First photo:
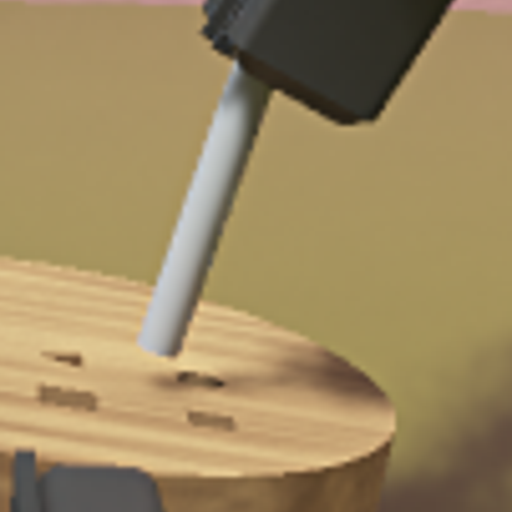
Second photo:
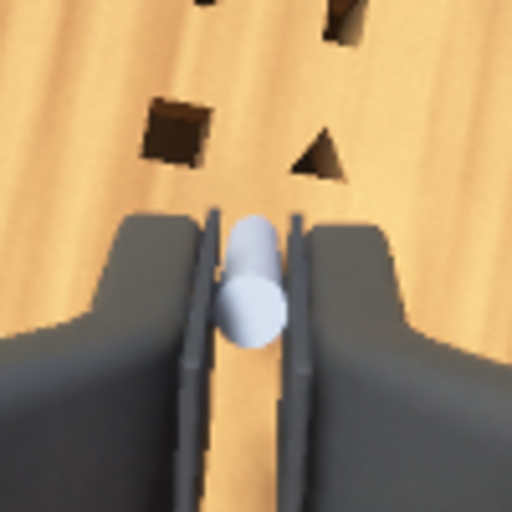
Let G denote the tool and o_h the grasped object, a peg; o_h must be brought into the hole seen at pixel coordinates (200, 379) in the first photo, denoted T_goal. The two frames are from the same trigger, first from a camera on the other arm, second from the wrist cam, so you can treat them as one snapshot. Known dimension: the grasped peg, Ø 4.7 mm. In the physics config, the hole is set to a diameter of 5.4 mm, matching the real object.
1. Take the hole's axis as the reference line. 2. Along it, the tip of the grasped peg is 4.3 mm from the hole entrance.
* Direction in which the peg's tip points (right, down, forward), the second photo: [-0.07, -0.01, 1.00]
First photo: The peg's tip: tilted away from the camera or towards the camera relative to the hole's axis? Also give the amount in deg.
3.7° away
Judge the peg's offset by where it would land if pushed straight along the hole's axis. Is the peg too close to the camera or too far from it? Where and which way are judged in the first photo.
Too close
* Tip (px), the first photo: (158, 347)
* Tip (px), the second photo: (253, 240)
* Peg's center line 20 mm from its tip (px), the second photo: (252, 269)
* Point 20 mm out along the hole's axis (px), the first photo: (235, 203)
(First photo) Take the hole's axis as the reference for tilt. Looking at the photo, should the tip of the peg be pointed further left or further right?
It should be pointed further right.
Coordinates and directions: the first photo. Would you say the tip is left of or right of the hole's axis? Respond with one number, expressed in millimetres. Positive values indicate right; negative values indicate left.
-5.0
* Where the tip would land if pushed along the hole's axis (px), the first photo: (151, 386)
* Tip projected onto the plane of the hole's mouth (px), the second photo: (249, 240)
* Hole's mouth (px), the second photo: (294, 309)
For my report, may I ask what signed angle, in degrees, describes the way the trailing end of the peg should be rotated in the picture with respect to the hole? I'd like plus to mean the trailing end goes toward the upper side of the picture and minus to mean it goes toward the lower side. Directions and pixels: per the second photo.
+6.4°
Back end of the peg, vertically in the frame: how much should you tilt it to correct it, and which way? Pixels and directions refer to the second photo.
6.4°, up
